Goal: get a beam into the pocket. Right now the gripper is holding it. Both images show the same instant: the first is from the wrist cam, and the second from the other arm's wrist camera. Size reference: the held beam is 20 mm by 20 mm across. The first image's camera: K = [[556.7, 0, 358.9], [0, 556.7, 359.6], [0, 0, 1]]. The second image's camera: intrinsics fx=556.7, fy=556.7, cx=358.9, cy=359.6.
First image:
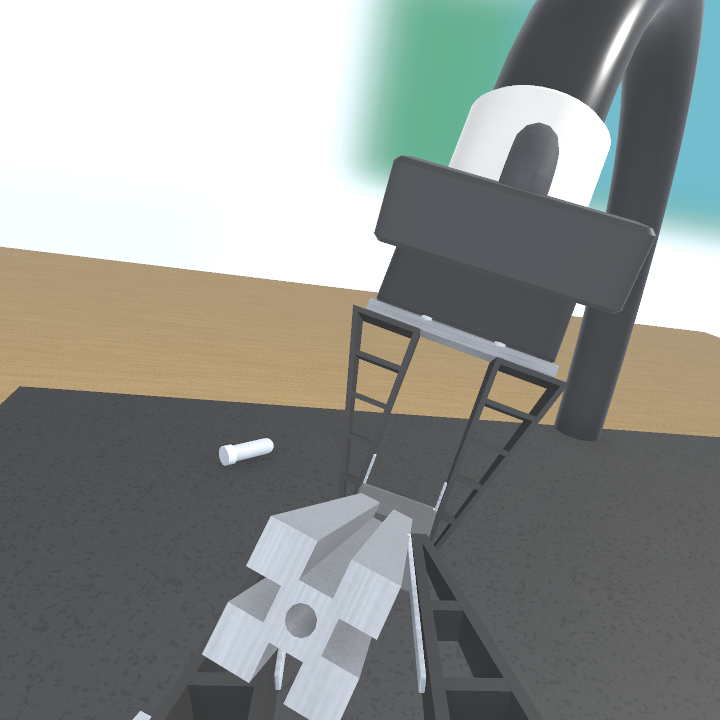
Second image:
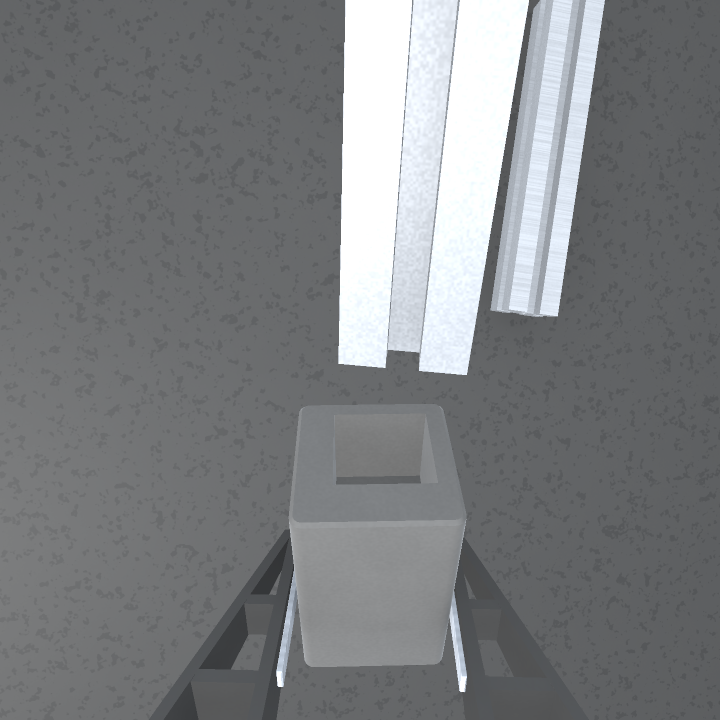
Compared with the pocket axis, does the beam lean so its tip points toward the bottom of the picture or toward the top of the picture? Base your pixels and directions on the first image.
Up

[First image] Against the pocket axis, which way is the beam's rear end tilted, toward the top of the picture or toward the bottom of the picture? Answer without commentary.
Down

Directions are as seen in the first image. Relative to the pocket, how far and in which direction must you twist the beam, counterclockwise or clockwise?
Twist it 7° counterclockwise.

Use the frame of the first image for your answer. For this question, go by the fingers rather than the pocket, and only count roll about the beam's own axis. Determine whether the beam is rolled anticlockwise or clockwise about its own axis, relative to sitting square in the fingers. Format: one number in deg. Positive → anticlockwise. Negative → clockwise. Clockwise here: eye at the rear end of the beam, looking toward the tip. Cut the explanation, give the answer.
-25

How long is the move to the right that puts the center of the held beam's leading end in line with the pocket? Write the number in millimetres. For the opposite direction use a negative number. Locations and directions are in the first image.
1.3

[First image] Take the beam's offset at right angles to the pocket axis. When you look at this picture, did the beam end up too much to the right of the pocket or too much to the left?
left

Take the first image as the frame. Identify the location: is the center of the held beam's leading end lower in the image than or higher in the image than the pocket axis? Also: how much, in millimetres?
Higher, 4.8 mm
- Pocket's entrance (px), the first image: (379, 541)
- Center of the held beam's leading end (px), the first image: (374, 532)
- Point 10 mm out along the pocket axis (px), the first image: (379, 543)
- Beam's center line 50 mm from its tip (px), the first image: (359, 550)
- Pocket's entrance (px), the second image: (382, 446)
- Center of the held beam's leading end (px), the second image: (404, 338)
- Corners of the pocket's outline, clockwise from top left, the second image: (334, 414), (425, 413), (438, 483), (332, 484)
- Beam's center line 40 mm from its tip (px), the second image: (428, 76)
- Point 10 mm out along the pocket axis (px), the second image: (383, 409)
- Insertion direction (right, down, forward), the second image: [0.00, 0.81, 0.58]
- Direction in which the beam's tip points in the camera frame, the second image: [-0.04, 0.85, 0.53]
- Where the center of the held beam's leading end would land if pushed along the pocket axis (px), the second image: (397, 460)
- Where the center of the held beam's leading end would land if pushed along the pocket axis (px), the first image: (376, 529)

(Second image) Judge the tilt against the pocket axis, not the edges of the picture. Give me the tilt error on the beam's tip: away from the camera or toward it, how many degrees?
Toward the camera, 4°
